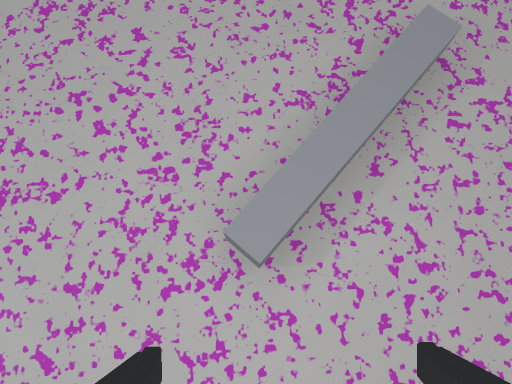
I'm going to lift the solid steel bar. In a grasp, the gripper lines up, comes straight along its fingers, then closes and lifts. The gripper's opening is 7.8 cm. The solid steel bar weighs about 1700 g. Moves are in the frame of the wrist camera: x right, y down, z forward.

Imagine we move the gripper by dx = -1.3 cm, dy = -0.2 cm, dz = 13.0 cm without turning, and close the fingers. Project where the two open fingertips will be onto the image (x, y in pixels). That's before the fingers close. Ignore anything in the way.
[191, 271] and [312, 269]

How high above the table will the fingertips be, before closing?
1.9 cm

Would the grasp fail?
Yes.
